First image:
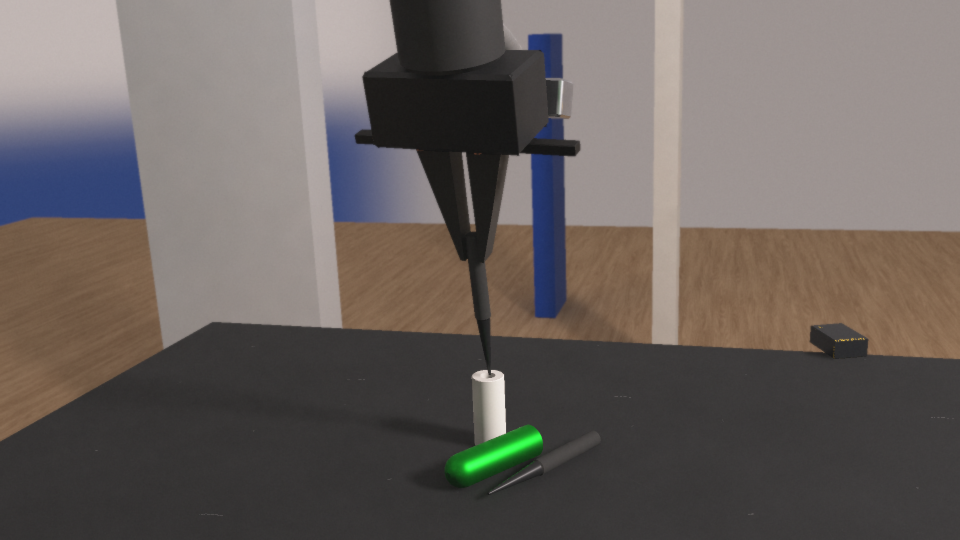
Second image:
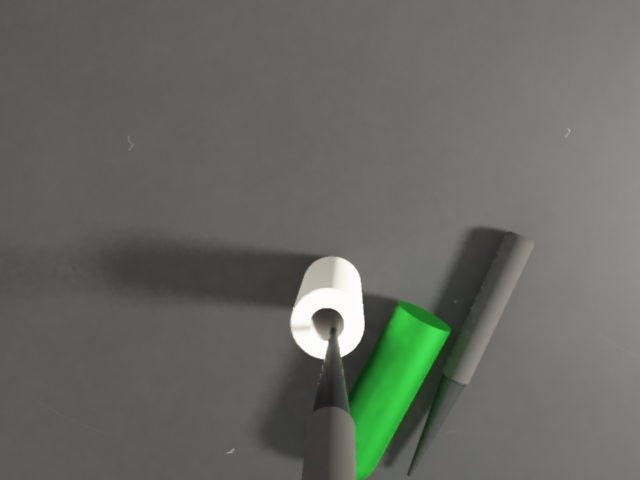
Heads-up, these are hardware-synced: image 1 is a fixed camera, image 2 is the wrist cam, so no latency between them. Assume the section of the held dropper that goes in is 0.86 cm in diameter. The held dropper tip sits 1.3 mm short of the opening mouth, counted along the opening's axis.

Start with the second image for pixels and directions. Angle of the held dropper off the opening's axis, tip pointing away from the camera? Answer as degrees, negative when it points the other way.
-10
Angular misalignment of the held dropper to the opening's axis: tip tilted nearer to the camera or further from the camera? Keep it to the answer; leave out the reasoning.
Nearer
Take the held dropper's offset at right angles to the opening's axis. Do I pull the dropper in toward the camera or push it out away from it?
Pull it in toward the camera, 1.0 mm.
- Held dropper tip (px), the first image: (489, 374)
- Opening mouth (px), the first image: (487, 375)
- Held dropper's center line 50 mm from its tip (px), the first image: (481, 303)
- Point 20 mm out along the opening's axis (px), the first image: (486, 345)
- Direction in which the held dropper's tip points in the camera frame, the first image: [0.11, 0.91, 0.41]
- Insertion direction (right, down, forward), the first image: [0.04, 0.97, 0.25]
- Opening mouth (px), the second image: (327, 324)
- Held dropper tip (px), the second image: (333, 330)
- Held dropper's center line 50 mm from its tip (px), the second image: (329, 456)
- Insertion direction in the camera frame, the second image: [0.04, -0.15, 0.99]
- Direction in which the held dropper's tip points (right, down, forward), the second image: [0.04, -0.33, 0.94]
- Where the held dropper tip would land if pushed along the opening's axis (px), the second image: (334, 328)
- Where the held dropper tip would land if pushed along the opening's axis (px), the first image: (489, 376)
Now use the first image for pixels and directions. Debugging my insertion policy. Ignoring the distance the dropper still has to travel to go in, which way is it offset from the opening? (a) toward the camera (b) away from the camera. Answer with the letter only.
a
